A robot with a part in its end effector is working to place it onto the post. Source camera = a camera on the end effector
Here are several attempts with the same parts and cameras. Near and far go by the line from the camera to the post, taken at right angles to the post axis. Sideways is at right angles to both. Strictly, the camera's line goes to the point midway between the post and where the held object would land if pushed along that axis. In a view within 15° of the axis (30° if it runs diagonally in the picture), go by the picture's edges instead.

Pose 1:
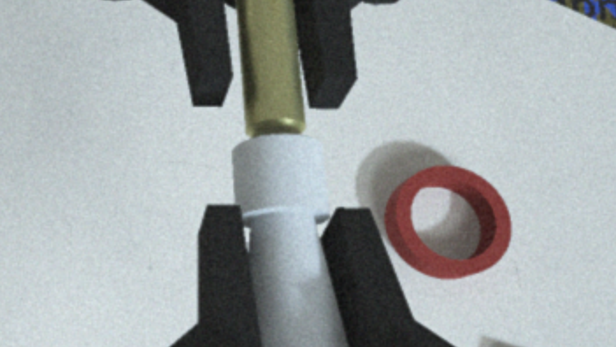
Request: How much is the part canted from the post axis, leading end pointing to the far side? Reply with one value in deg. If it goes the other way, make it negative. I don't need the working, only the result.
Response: 0

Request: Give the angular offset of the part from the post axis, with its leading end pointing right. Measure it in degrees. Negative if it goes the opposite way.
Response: 0
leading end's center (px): (276, 149)
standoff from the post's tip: 0.27 cm

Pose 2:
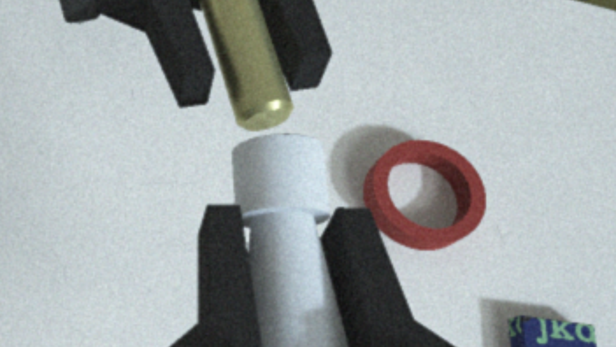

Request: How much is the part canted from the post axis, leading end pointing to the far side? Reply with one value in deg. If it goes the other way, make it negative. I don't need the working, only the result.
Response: 0

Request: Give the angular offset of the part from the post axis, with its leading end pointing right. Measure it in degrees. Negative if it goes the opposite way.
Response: 12

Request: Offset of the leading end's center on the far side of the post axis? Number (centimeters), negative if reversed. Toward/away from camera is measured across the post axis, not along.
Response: -0.04
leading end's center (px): (276, 149)
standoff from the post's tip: 0.62 cm

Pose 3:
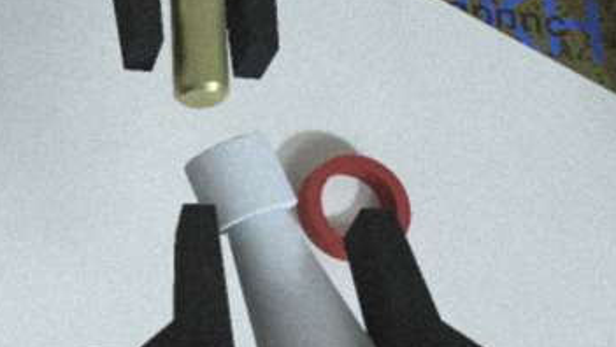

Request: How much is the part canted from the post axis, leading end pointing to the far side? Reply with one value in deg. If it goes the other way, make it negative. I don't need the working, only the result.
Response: -7

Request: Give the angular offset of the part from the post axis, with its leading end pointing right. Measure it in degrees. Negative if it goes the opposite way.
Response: -20

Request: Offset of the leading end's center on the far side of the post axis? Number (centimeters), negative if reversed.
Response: -0.25
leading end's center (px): (224, 151)
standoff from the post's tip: 1.20 cm

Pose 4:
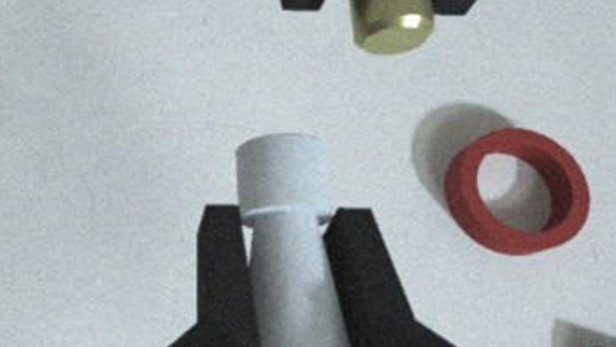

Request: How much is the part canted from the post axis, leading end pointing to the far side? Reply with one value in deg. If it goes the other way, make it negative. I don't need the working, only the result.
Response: 2

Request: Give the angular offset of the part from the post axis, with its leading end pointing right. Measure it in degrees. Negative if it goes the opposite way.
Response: 1

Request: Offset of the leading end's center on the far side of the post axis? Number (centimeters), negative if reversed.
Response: 2.78
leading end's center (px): (280, 149)
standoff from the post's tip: 0.48 cm

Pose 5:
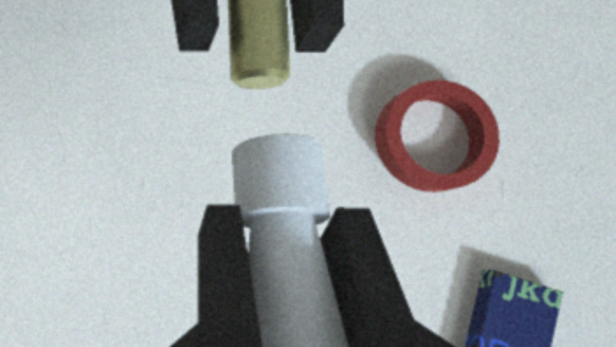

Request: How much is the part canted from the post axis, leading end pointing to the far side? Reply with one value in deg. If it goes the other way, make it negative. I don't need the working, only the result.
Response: 9

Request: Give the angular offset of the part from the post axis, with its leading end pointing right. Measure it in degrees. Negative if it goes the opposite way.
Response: -2

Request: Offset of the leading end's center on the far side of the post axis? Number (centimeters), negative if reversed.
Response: 0.14
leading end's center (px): (276, 149)
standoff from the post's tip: 1.24 cm

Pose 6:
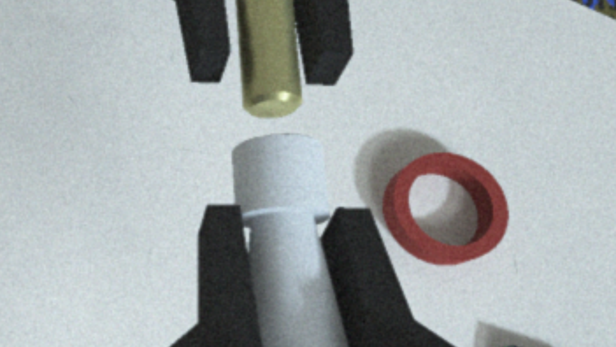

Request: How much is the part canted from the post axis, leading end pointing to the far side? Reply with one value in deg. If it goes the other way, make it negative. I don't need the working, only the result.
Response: 0

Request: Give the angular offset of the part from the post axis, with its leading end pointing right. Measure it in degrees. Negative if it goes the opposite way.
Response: 0

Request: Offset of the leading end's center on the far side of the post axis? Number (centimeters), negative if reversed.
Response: 0.00
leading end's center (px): (276, 149)
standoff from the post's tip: 0.79 cm

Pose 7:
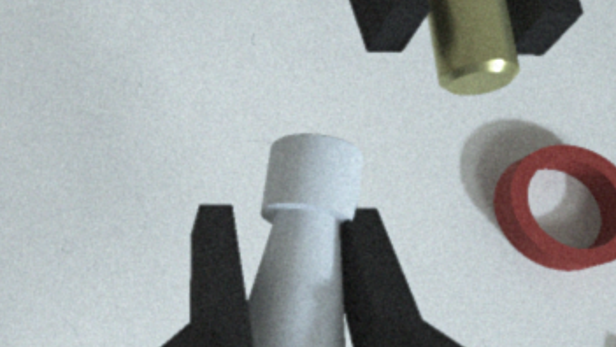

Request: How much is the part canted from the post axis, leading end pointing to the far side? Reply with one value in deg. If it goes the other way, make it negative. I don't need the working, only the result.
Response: 6

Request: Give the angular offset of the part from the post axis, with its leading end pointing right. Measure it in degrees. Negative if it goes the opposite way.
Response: 11

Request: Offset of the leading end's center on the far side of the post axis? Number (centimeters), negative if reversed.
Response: 1.66
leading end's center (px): (315, 151)
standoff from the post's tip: 0.18 cm

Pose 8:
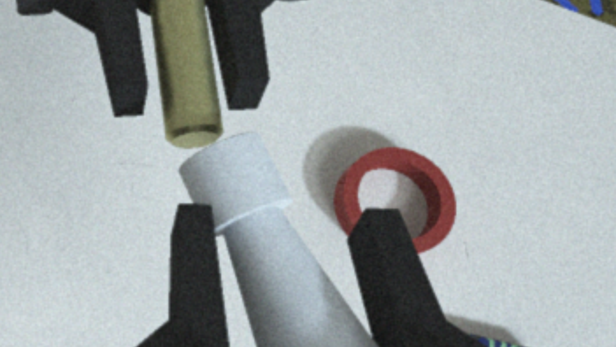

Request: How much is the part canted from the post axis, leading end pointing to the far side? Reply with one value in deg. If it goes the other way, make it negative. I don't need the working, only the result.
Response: -4

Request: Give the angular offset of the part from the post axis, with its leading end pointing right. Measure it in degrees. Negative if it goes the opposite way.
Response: -17

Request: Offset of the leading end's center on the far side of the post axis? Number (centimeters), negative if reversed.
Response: -0.09
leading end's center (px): (218, 152)
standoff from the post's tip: 0.34 cm
